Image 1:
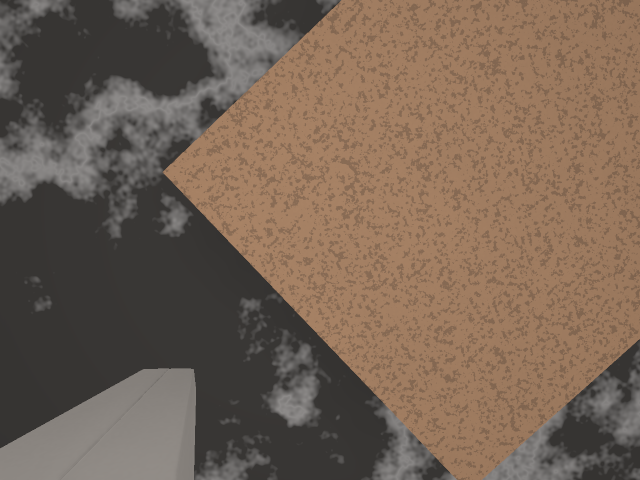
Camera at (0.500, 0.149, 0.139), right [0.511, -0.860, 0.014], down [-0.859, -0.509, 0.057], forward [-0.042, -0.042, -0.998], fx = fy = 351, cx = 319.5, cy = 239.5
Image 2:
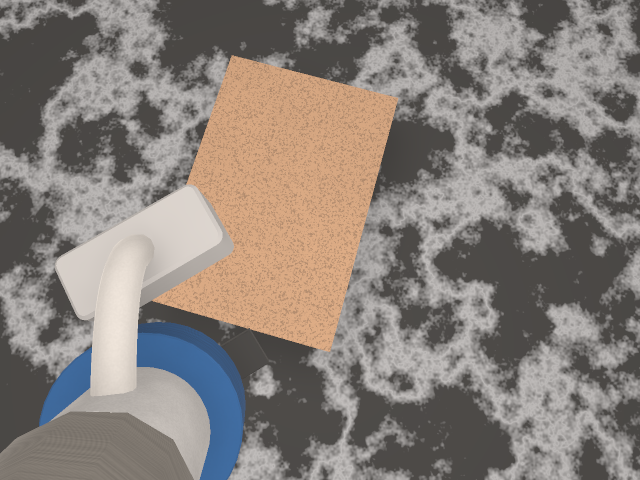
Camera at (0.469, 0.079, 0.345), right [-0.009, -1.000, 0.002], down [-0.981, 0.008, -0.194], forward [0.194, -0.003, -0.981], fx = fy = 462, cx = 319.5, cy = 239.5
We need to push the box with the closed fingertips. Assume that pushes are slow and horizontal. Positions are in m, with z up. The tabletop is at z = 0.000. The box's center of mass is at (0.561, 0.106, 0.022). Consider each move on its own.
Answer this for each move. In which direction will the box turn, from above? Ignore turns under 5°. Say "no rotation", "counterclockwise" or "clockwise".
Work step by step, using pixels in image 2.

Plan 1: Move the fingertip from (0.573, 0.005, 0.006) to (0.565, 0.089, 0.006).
Center of mass: (280, 203)
Path: (414, 191) to (305, 203)
Looking along the push, its line passes 0.002 m right of the center of mass.
That leaves almost no lever to turn it.
Answer: no rotation

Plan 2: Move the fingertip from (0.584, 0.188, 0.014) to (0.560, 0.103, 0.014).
Center of mass: (280, 203)
Path: (172, 176) to (285, 206)
The line of the push goes through the center of mass.
That leaves almost no lever to turn it.
Answer: no rotation

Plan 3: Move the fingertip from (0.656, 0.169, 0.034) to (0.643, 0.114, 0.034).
Center of mass: (280, 203)
Path: (195, 74) to (268, 90)
Looking along the push, its line passes 0.078 m left of the center of mass.
Pushing on the left turns it clockwise.
Answer: clockwise

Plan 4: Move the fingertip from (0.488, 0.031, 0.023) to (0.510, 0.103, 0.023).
Center of mass: (280, 203)
Path: (388, 302) to (284, 273)
Looking along the push, its line passes 0.048 m left of the center of mass.
Pushing on the left turns it clockwise.
Answer: clockwise

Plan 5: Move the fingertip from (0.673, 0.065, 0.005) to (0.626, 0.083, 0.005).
Center of mass: (280, 203)
Path: (334, 74) to (312, 128)
Looking along the push, its line passes 0.002 m right of the center of mass.
That leaves almost no lever to turn it.
Answer: no rotation
